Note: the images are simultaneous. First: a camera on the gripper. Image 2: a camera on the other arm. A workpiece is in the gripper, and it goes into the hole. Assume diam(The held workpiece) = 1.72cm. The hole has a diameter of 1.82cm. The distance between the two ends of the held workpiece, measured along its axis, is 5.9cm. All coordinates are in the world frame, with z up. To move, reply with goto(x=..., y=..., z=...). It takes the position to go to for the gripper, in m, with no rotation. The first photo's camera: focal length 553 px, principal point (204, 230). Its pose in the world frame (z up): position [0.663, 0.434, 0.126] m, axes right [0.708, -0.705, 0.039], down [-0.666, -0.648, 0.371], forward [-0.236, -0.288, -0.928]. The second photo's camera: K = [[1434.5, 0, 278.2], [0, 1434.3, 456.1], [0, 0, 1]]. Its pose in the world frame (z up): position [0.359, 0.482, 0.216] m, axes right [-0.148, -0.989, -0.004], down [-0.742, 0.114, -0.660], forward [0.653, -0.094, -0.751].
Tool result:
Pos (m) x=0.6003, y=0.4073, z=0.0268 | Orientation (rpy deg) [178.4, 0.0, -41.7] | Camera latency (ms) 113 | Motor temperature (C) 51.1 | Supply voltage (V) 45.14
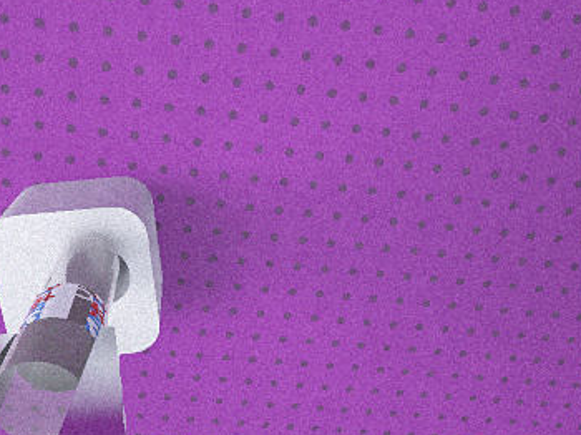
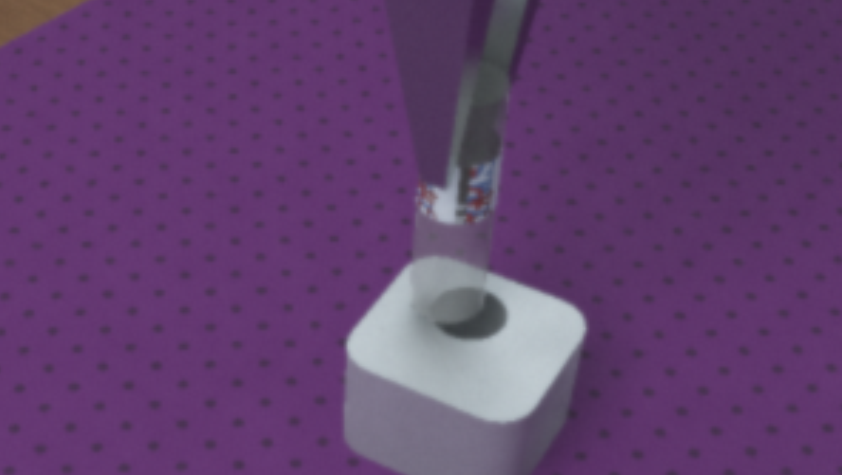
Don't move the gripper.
goto(x=0.6003, y=0.4073, z=0.0268)
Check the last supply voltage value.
45.14 V
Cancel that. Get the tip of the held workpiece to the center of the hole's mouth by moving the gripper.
goto(x=0.5979, y=0.4021, z=0.0244)
